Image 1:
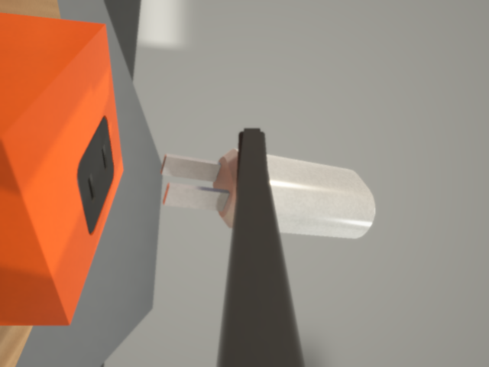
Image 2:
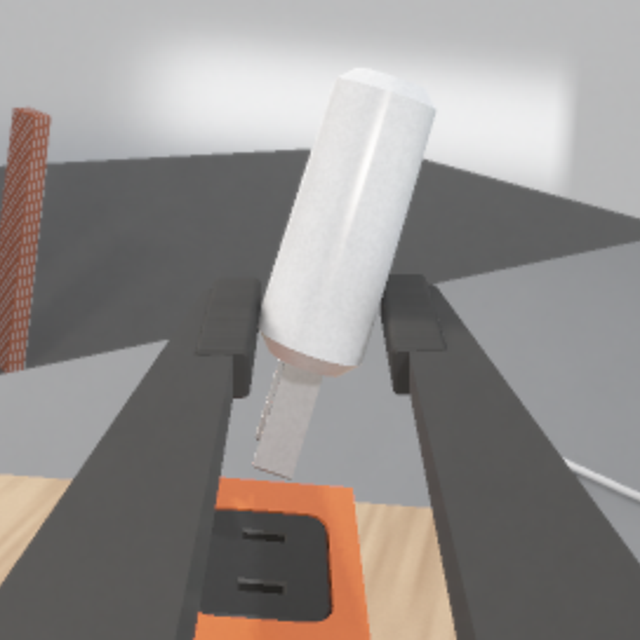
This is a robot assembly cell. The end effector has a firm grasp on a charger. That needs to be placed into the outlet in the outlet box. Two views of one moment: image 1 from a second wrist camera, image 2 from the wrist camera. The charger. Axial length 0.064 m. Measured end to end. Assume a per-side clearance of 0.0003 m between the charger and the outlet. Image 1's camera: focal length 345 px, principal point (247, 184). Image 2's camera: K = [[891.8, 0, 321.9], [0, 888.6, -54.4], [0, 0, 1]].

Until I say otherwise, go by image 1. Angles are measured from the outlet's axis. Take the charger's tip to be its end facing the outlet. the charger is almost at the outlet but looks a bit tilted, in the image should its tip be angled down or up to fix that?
its tip should be angled down.

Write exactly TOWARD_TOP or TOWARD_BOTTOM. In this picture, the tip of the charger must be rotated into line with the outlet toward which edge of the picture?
TOWARD_BOTTOM

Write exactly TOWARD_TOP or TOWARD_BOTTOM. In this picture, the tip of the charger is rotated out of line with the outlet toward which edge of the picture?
TOWARD_TOP

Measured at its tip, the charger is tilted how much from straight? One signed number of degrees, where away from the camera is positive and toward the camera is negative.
-15°

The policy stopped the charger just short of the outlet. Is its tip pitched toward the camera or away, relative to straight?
Its tip is pitched toward the camera.
